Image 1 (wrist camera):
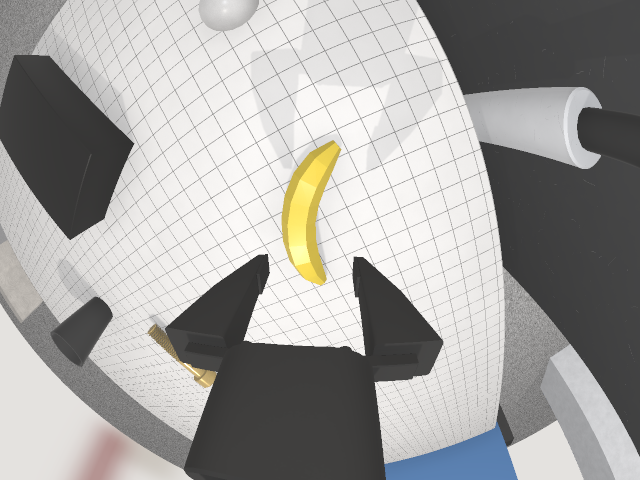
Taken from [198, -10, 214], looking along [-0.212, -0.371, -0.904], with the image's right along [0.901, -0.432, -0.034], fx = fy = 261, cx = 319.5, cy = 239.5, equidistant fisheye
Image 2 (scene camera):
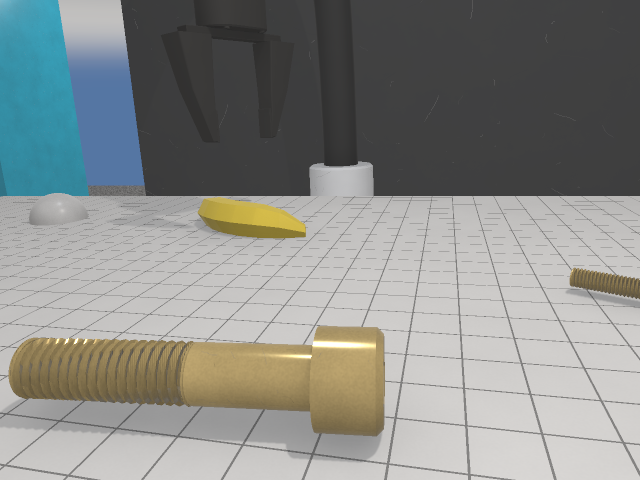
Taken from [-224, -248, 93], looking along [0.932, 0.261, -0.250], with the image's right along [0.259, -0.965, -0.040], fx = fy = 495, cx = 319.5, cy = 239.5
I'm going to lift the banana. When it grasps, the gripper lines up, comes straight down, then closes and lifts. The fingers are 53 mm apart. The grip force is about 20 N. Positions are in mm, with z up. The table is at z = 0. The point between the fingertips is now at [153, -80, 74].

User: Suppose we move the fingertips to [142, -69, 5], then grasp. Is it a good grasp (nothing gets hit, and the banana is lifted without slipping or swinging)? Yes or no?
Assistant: Yes
